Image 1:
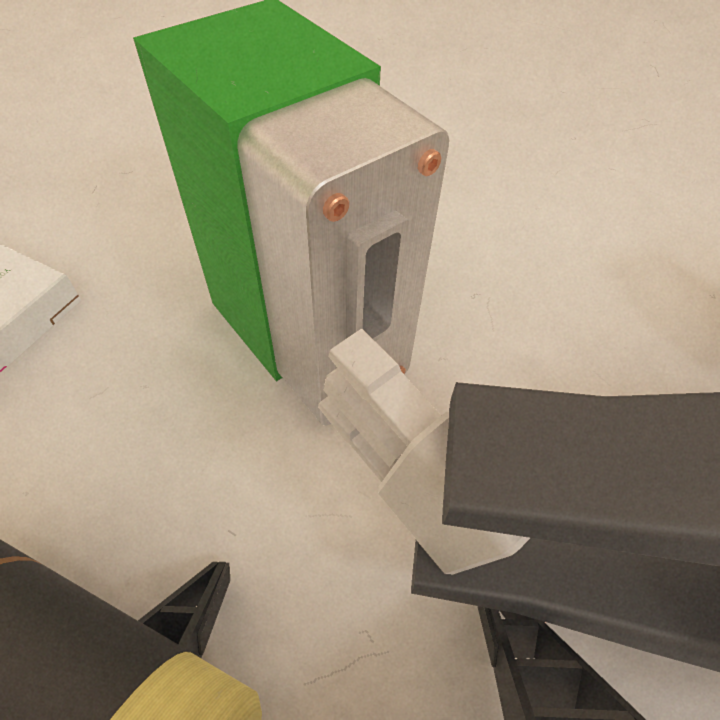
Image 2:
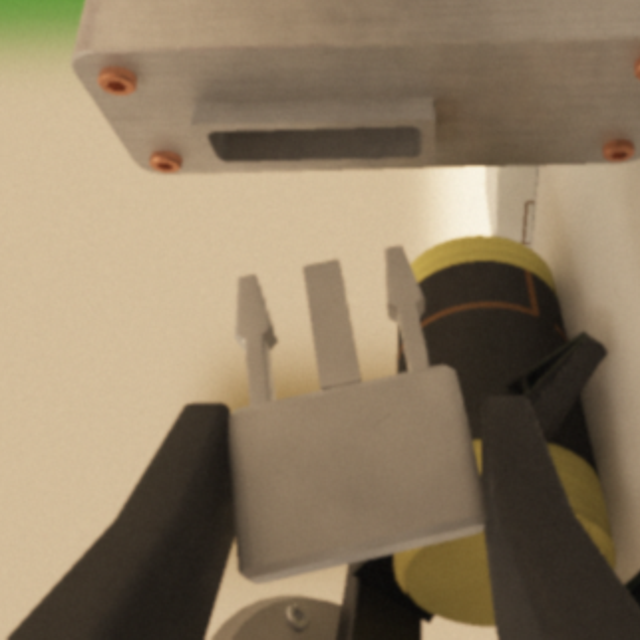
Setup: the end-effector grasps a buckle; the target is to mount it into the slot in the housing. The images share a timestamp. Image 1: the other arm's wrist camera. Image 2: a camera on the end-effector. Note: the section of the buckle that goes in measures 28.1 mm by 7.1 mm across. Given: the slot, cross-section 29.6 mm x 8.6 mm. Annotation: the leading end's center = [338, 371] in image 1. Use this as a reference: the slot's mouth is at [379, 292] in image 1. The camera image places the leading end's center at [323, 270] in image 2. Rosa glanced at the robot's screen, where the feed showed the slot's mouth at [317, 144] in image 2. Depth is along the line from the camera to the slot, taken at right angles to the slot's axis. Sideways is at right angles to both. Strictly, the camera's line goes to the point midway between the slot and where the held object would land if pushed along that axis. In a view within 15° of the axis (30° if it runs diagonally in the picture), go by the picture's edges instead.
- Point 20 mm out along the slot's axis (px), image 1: [445, 354]
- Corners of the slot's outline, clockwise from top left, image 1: [365, 248], [401, 229], [390, 327], [361, 345]
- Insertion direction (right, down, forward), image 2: [-0.02, -0.87, 0.49]
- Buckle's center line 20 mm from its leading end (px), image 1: [410, 454]
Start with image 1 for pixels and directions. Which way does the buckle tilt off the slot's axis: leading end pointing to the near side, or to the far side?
Near side
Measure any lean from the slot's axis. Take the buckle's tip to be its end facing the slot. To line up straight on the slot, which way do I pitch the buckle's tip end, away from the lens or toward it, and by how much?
Away from the lens, 11°
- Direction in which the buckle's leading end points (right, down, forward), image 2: [-0.20, -0.82, 0.53]
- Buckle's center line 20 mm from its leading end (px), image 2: [343, 397]
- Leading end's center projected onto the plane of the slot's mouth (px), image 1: [303, 333]
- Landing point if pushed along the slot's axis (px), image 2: [326, 205]
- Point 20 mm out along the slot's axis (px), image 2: [310, 279]
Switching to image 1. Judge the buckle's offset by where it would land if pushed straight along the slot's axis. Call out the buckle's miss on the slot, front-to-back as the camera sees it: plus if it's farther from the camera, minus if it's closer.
-9.6 mm
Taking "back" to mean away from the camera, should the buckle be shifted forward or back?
back
